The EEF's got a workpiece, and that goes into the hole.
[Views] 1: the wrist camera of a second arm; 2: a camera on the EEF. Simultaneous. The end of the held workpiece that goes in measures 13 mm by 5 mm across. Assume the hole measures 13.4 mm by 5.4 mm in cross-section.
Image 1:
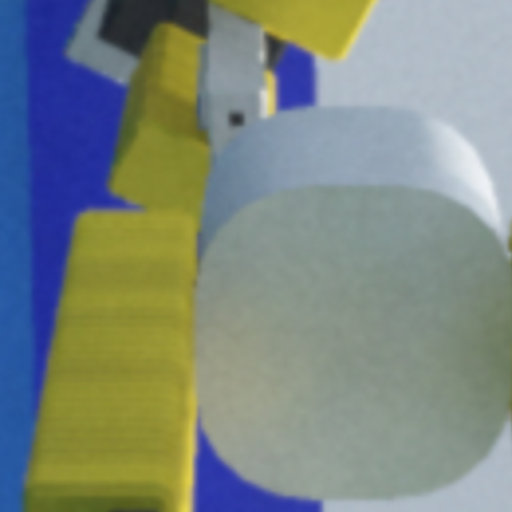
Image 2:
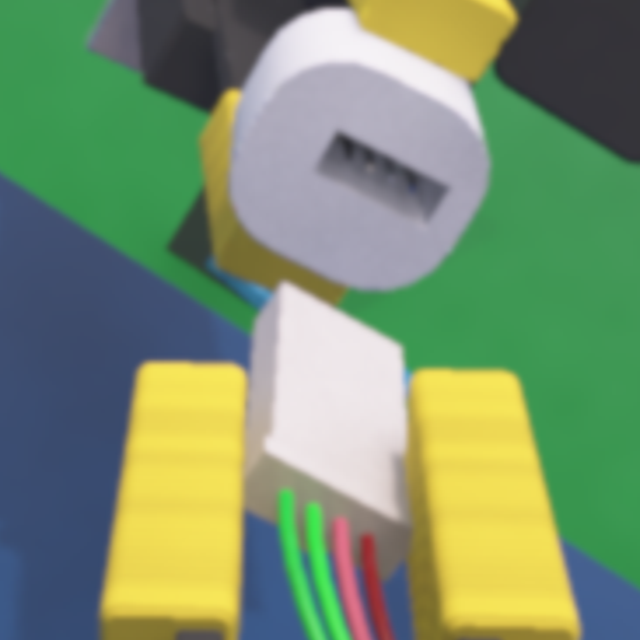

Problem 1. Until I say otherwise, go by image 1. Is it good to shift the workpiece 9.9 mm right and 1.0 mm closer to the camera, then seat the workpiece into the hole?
Not yet. Turn the workpiece 3° counterclockwise, as seen from its tail end. Then make that move, and slide it straight in.
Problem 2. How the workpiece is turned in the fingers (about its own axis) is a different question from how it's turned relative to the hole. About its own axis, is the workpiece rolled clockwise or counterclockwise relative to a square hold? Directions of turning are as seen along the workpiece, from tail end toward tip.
clockwise
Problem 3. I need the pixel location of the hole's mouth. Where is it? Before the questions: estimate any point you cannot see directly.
(359, 228)
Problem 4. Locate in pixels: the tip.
(239, 159)
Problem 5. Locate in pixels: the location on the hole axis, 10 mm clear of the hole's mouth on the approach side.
(354, 180)
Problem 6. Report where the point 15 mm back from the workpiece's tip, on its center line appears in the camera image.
(239, 104)
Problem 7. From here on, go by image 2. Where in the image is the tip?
(327, 332)
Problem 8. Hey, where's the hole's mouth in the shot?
(381, 179)
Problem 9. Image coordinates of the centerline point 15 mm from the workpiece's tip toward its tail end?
(327, 416)
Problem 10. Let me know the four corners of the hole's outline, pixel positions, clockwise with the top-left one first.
(337, 129), (451, 187), (424, 228), (311, 171)
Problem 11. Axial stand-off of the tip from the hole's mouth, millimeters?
17.8 mm
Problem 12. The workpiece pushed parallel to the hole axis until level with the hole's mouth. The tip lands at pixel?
(323, 250)
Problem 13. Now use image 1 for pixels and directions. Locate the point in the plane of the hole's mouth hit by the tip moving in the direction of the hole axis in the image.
(235, 242)
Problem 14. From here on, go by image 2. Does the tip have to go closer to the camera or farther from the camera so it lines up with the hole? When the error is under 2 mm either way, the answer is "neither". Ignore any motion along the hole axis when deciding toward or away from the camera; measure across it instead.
closer
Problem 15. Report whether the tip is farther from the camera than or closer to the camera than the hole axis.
farther
